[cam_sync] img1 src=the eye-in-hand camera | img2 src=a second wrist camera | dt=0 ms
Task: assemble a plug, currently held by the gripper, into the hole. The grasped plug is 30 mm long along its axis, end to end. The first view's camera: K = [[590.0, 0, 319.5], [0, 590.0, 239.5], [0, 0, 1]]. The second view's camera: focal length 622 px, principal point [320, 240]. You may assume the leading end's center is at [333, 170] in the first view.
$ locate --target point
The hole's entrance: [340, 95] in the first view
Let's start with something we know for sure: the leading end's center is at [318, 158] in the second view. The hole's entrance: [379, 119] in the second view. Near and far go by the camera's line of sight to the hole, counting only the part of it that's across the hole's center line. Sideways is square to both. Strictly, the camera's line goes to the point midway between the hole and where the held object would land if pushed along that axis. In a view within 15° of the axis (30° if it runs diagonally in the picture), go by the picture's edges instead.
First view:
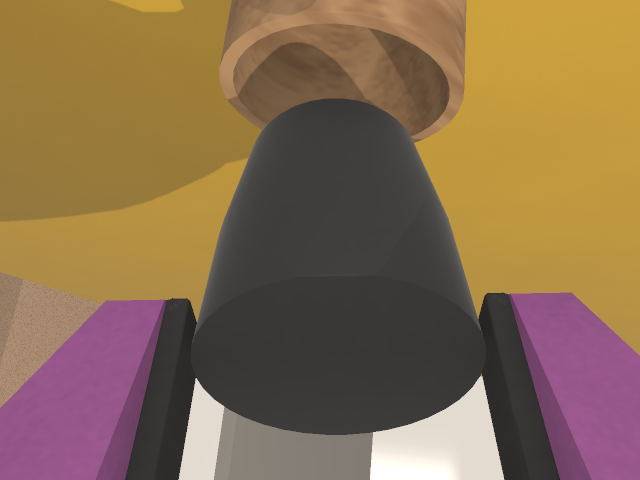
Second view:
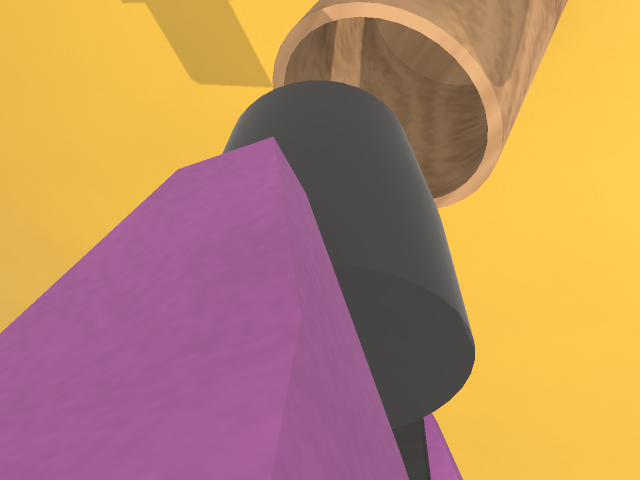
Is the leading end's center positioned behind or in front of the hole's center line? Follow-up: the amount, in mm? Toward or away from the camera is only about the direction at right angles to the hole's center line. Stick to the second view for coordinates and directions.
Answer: 4 mm behind

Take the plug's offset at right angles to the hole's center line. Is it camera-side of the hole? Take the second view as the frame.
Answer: No.

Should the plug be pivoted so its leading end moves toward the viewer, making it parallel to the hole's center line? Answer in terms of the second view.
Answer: yes

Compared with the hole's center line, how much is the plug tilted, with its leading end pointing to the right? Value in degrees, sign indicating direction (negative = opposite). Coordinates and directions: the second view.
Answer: -21

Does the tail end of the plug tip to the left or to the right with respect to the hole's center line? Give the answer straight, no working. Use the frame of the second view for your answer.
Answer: right
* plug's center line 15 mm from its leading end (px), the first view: [335, 254]
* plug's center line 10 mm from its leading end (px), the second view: [317, 214]
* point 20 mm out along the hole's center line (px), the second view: [309, 226]
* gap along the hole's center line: 8 mm
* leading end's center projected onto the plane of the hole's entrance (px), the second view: [345, 120]
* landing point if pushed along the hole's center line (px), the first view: [339, 116]

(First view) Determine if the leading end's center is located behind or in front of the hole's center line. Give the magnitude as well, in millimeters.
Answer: 5 mm behind

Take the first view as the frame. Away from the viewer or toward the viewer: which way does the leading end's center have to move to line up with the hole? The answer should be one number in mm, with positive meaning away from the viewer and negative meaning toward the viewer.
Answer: -5
